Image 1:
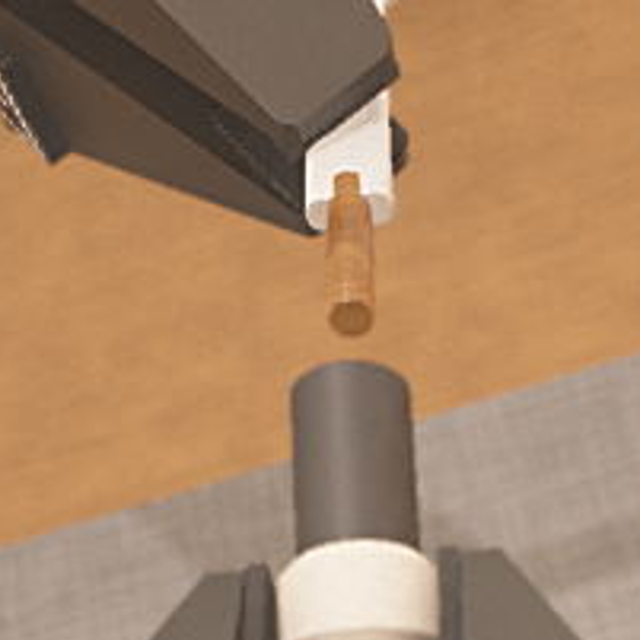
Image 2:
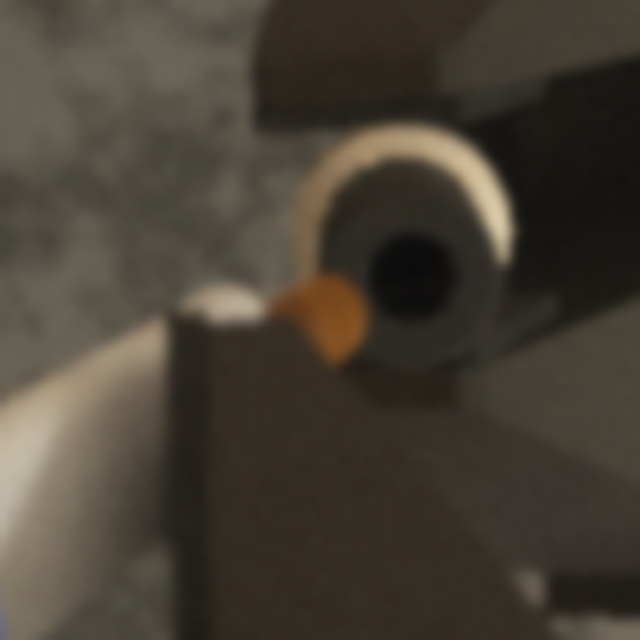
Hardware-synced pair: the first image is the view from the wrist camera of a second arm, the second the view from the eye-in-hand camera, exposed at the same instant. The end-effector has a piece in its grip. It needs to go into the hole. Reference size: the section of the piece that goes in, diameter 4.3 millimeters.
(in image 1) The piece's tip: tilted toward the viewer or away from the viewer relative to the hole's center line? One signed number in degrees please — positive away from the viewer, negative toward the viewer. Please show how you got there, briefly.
Tip at (351, 319)
20 mm back along its center line: (348, 175)
If it were straight, that would be at (341, 124)
The difference has a component of 43.8 px away from the viewer
At about 7.77 px/mm, that's 43.8 / 7.77 = 5.6 mm
Its tail end leans asin(5.6 / 20) = 16° that way, so its tip points toward the viewer
Answer: -16
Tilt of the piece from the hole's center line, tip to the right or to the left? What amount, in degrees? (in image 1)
Left, 1 degree
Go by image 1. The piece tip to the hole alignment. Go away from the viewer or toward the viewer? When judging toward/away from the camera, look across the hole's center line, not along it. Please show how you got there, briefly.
Tip at (351, 319), hole at (350, 390)
Gap along the axis ≈ 9.6 mm
Pushed straight in, it lands at (356, 418)
Its miss has a component of 28.3 px away from the viewer
Scale that way ≈ 6.14 px/mm
Offset = 28.3 / 6.14 = 4.6 mm
Answer: Toward
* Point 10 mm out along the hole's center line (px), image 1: (345, 282)
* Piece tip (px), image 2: (325, 317)
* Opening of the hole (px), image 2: (410, 278)
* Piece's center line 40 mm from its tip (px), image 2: (6, 531)
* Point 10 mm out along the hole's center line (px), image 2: (417, 306)
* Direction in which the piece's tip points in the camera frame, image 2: [0.30, -0.38, 0.87]
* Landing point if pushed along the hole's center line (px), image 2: (325, 289)
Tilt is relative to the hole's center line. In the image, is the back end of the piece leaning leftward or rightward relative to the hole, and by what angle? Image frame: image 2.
Leftward, 16°
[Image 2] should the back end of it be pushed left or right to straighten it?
right
